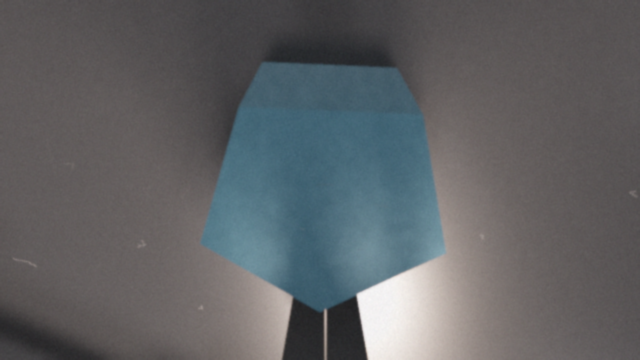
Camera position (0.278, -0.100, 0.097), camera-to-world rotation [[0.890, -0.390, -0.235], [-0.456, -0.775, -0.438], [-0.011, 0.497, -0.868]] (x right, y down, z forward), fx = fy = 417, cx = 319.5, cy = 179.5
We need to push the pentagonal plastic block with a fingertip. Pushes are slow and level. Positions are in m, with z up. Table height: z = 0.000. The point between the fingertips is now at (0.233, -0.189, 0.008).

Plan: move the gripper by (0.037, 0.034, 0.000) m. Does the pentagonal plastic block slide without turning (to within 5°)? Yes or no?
No

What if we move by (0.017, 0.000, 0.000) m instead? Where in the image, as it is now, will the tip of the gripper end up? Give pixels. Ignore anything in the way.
(375, 304)

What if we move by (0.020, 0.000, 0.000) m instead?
(384, 300)

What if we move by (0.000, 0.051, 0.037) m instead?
(192, 308)

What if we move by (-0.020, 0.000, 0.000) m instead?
(269, 341)
